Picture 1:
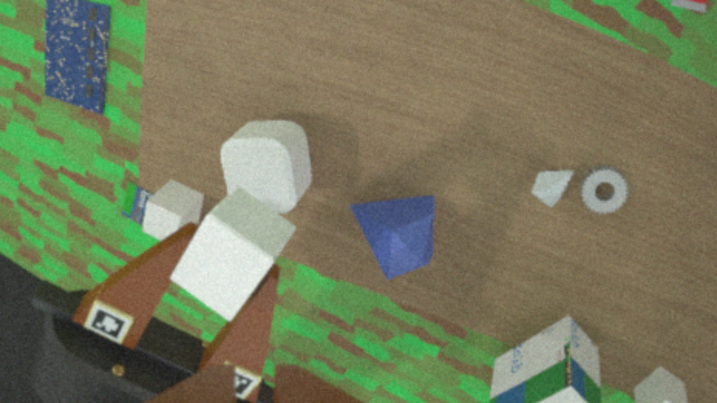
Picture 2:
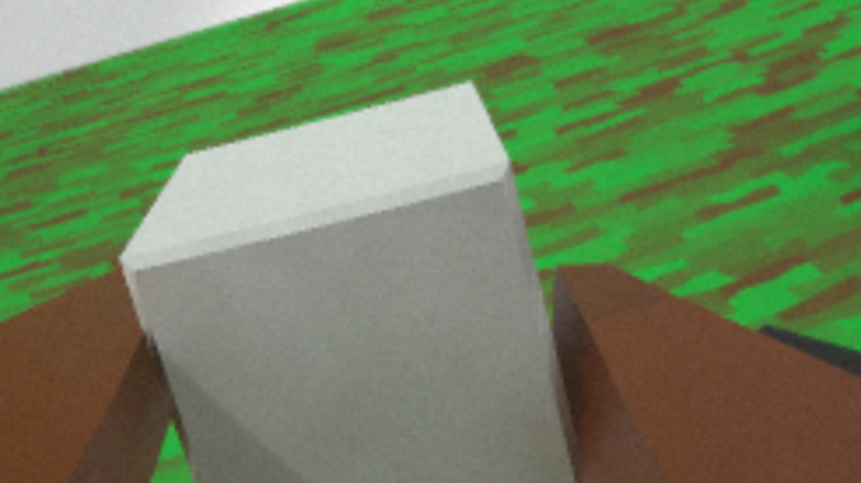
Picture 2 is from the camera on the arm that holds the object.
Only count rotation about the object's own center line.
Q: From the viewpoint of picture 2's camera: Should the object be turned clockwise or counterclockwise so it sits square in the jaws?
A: clockwise

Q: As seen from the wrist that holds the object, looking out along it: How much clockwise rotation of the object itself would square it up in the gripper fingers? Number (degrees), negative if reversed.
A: 14.8

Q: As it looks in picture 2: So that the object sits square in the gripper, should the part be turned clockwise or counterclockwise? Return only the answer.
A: clockwise

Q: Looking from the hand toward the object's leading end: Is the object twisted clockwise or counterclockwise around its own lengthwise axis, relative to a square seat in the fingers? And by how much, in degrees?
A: counterclockwise, 14.8°
